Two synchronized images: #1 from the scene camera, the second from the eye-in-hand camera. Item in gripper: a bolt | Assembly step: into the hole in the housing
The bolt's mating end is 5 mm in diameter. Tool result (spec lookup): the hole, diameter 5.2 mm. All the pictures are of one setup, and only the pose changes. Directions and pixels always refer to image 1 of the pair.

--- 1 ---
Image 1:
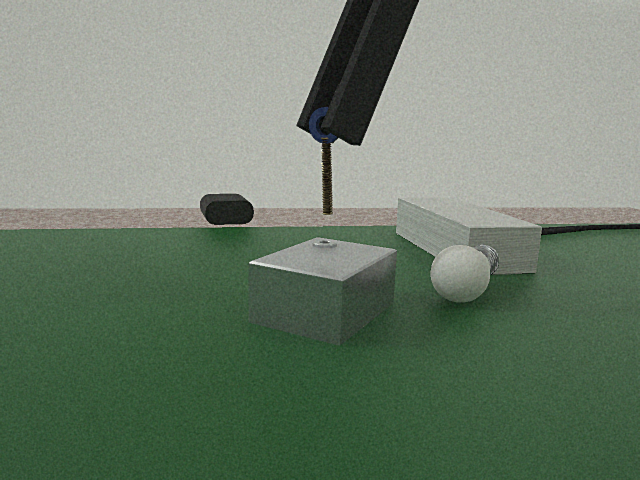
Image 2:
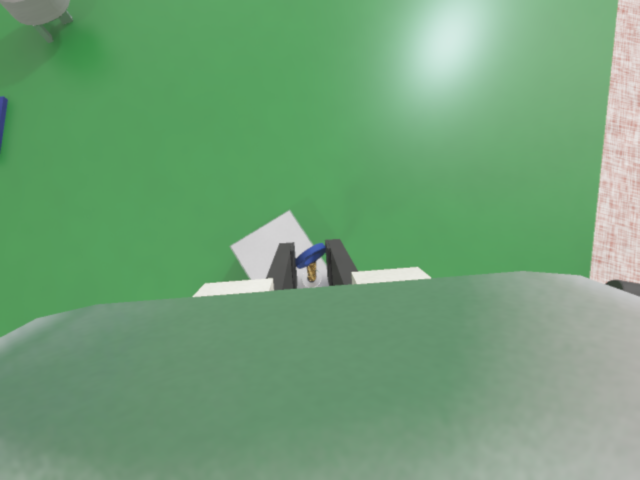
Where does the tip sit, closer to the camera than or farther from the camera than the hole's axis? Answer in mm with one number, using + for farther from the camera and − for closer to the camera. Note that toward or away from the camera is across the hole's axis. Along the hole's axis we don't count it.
1

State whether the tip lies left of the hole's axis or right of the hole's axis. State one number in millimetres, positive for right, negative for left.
1

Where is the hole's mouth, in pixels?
(324, 242)

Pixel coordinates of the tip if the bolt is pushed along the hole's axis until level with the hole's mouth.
(326, 241)

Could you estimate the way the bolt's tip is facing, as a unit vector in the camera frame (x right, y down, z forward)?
[0.02, 0.97, 0.26]

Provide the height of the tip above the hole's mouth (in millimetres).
13

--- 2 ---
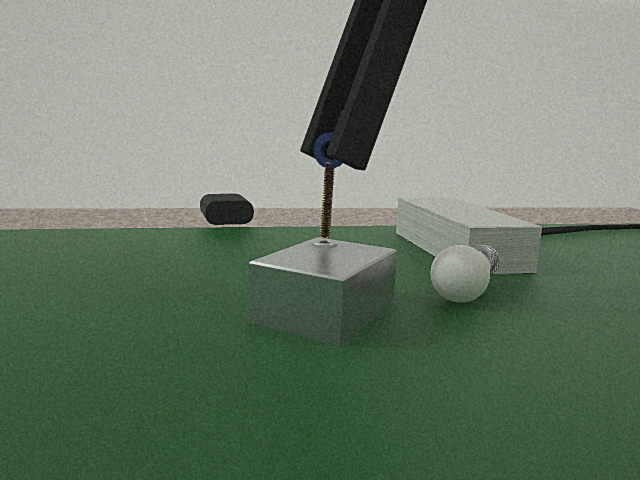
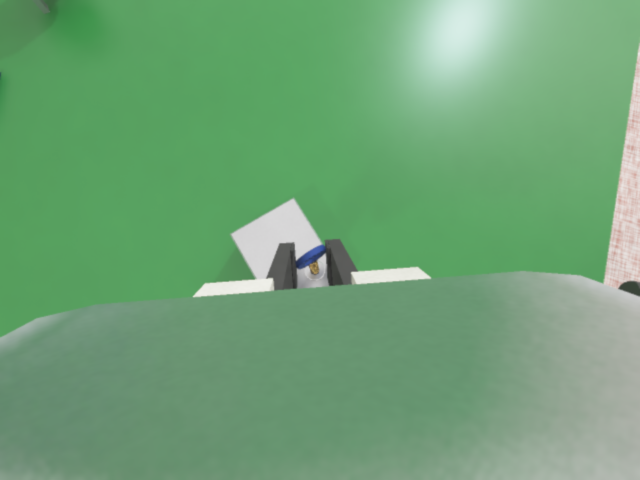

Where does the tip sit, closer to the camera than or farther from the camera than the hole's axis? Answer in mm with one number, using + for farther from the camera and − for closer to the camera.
0

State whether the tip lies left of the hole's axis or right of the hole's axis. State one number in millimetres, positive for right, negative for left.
0

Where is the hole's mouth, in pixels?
(324, 242)

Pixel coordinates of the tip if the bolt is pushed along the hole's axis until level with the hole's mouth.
(324, 242)

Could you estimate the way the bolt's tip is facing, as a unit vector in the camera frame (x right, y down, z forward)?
[-0.06, 0.97, 0.25]

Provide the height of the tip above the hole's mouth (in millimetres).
2
